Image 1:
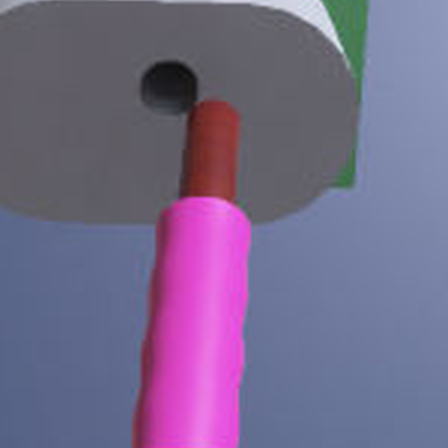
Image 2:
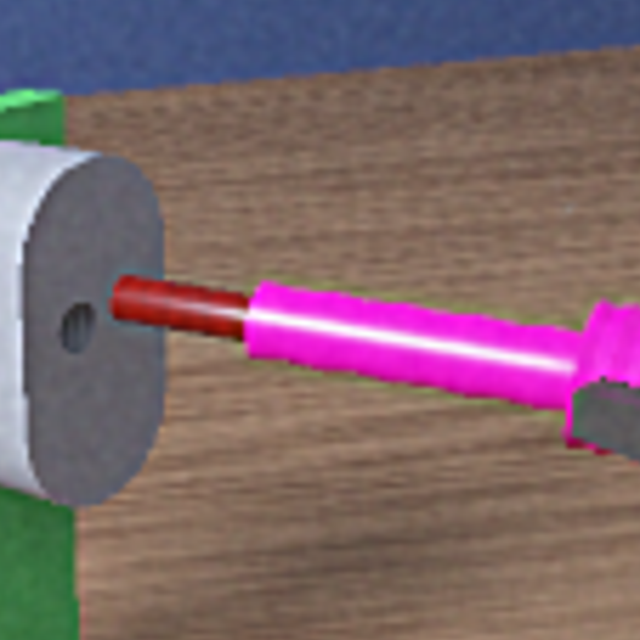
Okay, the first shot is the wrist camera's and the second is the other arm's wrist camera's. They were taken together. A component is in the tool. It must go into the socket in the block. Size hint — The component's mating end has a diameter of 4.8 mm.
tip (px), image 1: (213, 119)
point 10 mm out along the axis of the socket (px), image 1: (172, 127)

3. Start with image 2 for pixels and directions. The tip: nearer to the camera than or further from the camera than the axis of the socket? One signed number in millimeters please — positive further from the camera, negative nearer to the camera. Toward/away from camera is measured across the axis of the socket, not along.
-0.4
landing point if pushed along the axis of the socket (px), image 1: (210, 101)
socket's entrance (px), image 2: (78, 328)
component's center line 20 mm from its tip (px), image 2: (311, 329)
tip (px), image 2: (120, 297)
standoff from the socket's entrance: 4.9 mm
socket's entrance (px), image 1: (169, 89)

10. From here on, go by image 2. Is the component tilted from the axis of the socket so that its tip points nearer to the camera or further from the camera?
nearer

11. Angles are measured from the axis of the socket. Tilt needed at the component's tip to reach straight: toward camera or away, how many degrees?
Away, 20°
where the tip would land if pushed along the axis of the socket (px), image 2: (84, 290)
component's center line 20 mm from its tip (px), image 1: (199, 277)
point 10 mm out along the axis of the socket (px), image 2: (151, 344)
